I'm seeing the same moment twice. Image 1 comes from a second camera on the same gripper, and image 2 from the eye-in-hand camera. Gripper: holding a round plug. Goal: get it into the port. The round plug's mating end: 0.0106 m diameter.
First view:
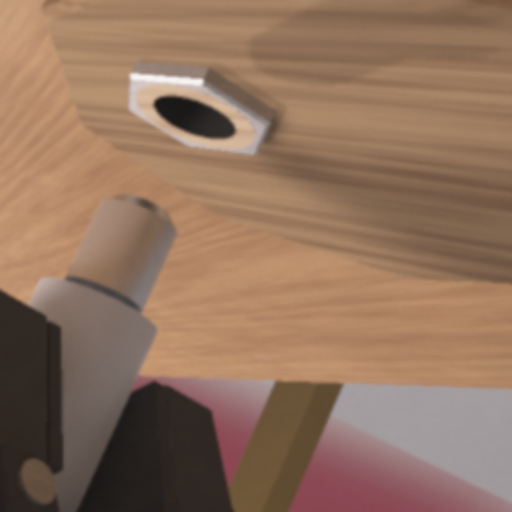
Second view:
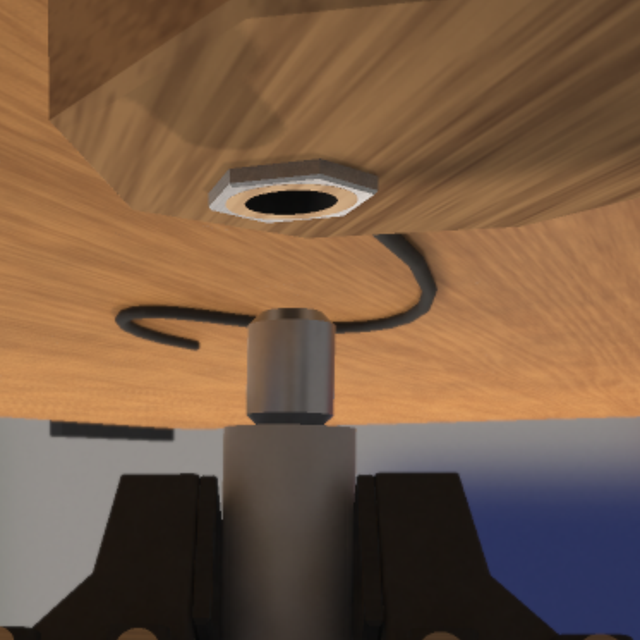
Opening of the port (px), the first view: (194, 117)
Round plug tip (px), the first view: (143, 208)
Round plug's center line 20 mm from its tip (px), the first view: (78, 349)
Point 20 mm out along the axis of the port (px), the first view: (129, 260)
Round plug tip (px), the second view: (291, 313)
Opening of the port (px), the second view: (291, 202)
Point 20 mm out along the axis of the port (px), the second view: (291, 370)
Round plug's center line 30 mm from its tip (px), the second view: (286, 559)
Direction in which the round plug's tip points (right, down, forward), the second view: [0.02, -1.00, -0.01]
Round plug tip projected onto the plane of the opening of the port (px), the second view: (291, 206)
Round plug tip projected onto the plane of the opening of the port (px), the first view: (183, 118)

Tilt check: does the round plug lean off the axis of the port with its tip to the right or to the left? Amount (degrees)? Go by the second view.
Right, 1°

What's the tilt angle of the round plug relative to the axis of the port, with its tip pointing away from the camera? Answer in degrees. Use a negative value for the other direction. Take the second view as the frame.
1

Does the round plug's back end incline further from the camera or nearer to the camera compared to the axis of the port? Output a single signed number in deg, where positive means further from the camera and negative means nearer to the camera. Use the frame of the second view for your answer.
-1

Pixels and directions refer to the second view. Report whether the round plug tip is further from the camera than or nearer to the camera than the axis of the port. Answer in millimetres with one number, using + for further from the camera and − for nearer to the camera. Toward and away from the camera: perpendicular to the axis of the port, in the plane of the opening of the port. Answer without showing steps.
1.9
